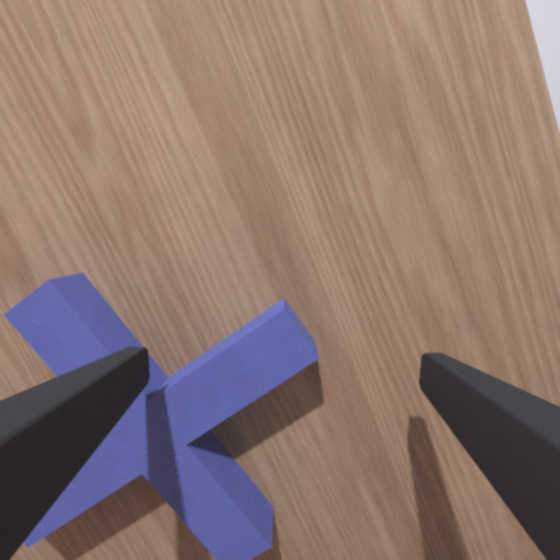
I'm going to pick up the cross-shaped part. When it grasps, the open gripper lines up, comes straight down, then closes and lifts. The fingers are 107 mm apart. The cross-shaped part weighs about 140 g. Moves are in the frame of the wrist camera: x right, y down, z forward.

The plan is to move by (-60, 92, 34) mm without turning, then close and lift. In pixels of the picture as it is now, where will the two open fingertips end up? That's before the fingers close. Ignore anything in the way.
(61, 523) and (269, 530)

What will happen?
A finger hits the cross-shaped part on the way in.

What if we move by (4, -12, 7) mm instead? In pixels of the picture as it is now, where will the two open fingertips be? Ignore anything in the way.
(165, 329) and (420, 334)
